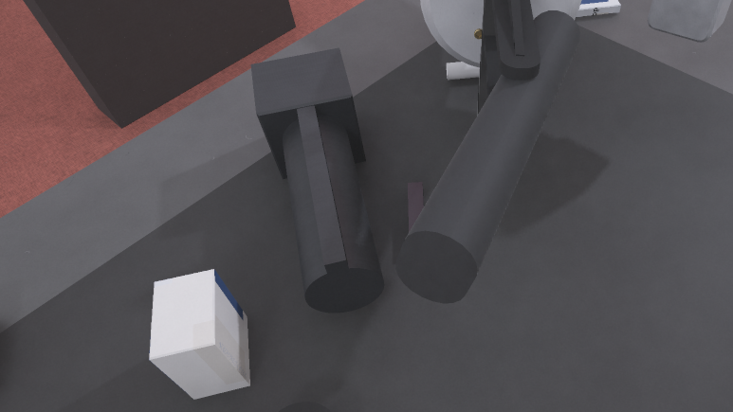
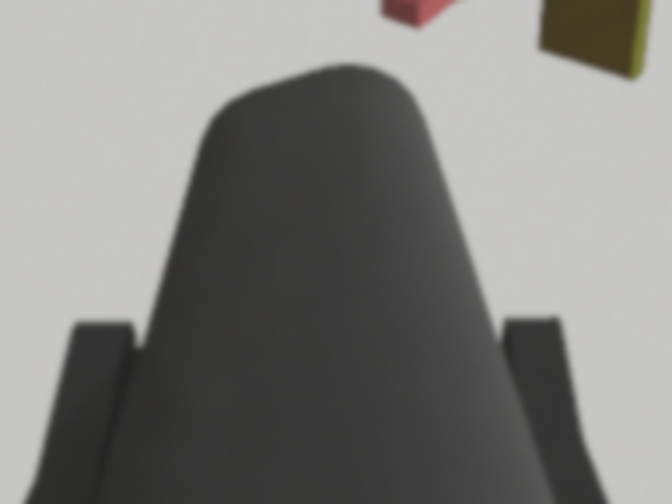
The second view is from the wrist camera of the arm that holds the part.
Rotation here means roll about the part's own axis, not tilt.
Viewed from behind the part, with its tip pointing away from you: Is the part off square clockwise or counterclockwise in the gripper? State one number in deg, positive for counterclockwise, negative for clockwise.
+17
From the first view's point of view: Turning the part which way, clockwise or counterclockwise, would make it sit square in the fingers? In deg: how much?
17° counterclockwise
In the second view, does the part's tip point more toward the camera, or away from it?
away
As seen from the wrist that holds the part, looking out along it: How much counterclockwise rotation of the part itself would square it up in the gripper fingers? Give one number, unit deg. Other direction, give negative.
-17
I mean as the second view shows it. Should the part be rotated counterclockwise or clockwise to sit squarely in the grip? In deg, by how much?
17° clockwise
